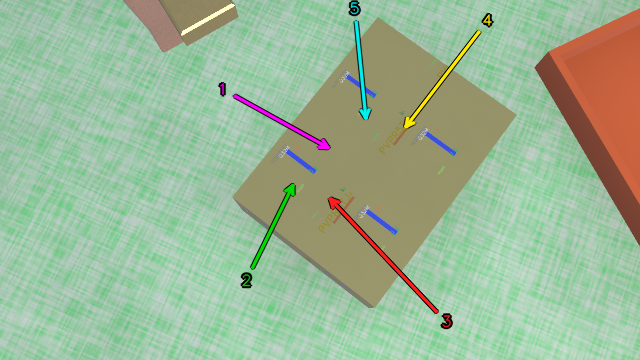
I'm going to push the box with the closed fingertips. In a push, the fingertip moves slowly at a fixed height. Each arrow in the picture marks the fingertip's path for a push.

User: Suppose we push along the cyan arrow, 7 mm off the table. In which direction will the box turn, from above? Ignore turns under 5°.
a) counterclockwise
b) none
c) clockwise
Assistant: c
